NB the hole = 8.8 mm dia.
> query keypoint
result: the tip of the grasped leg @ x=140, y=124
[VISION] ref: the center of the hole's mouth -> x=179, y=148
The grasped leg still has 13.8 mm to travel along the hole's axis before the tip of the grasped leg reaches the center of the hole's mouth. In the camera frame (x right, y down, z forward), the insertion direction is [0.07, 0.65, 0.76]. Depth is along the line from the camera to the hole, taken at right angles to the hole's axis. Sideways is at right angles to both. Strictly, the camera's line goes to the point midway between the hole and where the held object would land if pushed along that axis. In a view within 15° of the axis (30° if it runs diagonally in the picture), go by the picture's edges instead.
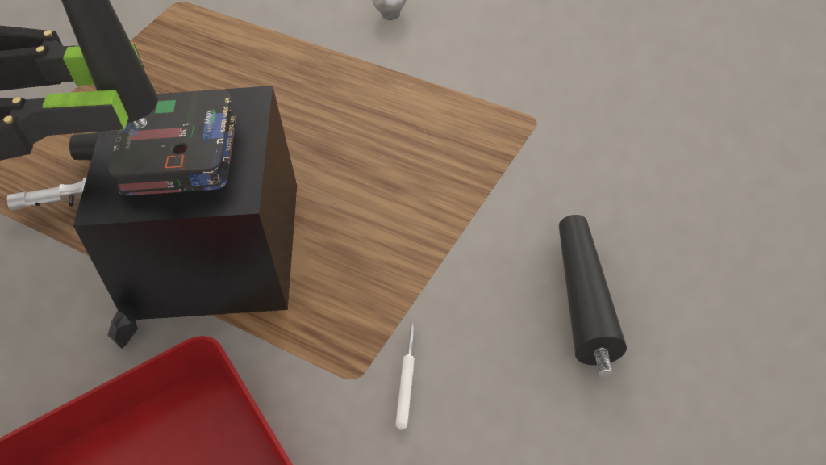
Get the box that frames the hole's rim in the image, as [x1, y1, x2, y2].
[172, 143, 186, 153]

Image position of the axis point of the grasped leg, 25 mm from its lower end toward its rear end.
x=126, y=92

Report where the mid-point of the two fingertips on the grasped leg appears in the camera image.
x=128, y=85

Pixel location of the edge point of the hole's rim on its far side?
x=177, y=143

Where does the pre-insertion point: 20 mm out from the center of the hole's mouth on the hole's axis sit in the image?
x=170, y=123

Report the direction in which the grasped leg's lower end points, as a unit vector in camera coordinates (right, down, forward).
[0.11, 0.65, 0.76]

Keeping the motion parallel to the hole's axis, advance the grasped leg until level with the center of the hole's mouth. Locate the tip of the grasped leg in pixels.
x=147, y=140

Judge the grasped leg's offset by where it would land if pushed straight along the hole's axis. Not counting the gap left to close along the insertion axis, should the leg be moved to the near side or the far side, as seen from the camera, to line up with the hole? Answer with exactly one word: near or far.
near

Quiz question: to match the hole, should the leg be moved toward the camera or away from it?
Toward it

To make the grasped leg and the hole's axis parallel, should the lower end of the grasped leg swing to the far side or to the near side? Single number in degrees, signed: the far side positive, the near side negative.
1

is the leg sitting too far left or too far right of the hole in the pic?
too far left
